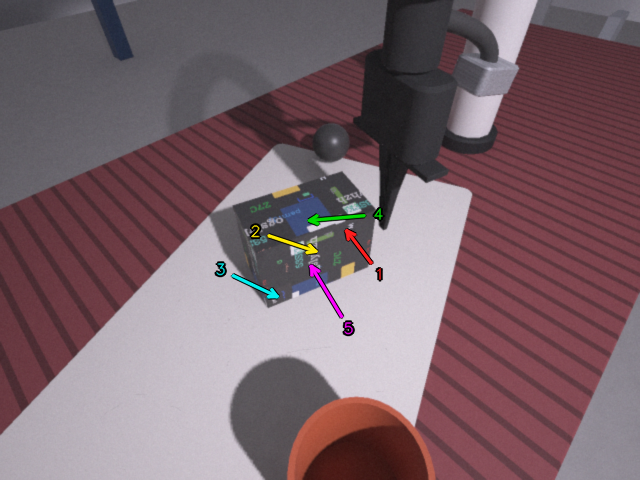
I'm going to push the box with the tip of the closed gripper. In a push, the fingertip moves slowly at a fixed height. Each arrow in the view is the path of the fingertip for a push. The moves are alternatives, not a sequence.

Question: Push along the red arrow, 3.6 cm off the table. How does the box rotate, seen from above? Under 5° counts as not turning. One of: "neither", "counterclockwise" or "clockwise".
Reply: counterclockwise

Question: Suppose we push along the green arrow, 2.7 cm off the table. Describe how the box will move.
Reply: It slides, and turns counterclockwise by about 25° (seen from above).

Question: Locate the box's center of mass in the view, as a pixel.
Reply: (305, 238)

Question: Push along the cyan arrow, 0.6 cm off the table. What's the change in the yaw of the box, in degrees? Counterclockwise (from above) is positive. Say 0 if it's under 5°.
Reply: 19
